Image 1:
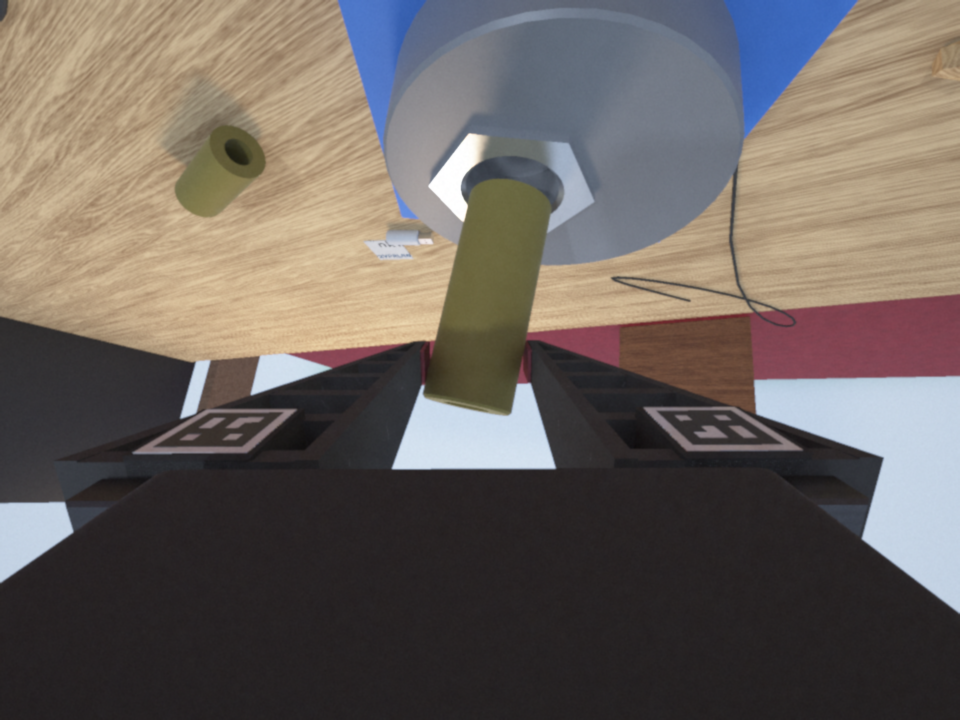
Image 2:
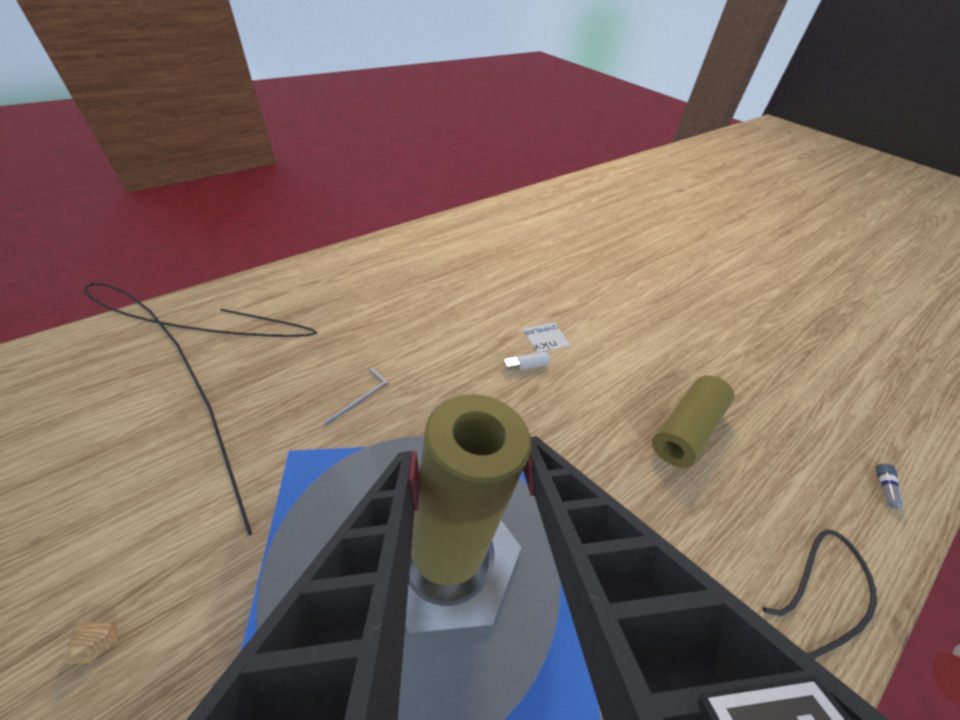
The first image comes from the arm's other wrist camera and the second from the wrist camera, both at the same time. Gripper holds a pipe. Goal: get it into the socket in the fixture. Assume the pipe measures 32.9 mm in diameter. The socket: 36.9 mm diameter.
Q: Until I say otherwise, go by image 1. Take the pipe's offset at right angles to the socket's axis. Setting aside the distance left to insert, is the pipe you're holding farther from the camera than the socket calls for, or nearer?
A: Farther
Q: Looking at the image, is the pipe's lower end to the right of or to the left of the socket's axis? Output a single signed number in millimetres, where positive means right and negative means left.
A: 0
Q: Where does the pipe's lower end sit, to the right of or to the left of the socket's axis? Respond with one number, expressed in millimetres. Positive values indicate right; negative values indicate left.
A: 0
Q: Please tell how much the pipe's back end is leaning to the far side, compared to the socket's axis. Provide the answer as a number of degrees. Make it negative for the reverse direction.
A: 4
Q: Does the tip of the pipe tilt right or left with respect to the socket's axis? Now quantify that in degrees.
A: right, 6 degrees
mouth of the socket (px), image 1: (511, 193)
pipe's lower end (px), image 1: (510, 205)
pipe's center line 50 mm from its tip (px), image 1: (484, 324)
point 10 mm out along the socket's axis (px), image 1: (509, 216)
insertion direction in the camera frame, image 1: [0.10, -0.96, 0.25]
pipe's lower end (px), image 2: (448, 544)
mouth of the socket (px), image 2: (448, 553)
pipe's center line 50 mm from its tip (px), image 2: (464, 485)
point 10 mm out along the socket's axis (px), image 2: (448, 545)
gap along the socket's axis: 4 mm
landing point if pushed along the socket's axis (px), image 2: (448, 547)
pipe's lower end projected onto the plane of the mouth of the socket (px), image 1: (510, 197)
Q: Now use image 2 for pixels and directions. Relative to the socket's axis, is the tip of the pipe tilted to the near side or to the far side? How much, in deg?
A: near side, 4 degrees
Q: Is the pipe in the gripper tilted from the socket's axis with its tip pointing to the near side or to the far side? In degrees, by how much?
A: near side, 4 degrees
